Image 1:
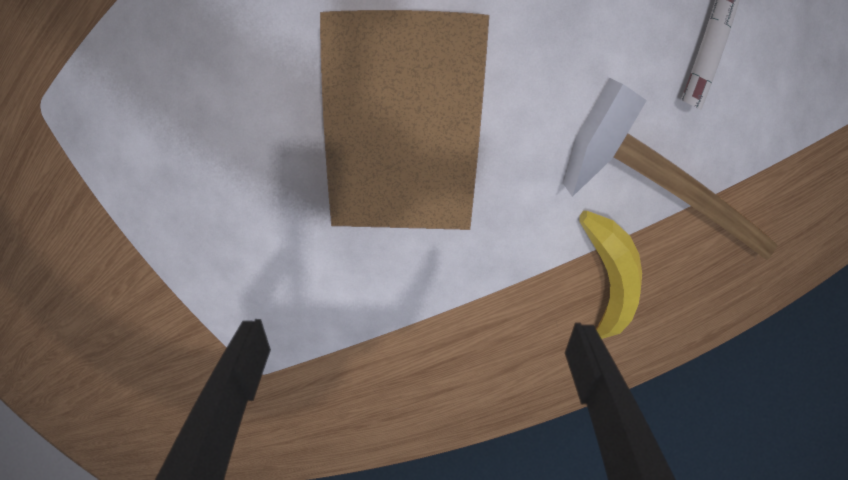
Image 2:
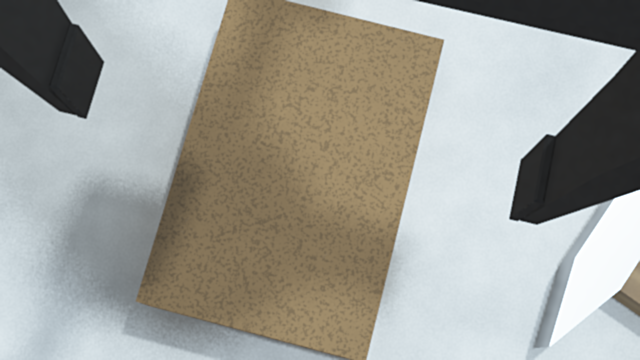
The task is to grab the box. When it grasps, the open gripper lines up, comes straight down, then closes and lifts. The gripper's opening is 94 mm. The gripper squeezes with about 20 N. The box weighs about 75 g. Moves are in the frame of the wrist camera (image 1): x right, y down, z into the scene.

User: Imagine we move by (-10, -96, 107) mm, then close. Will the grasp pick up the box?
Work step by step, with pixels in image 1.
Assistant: Open fingertips: (321, 125) and (485, 125)
Their height above the table: 19 mm
Way in: clear.
The fingers overlap it by 8 mm from their tips.
Width at the pads: 86 mm
Once gripped, the pads press on it head-on.
Weight: about 75 g
Center of mass: (402, 120), 0 mm horizontally from the middle of where it's gripped
The pads can hold that.
Answer: Yes.
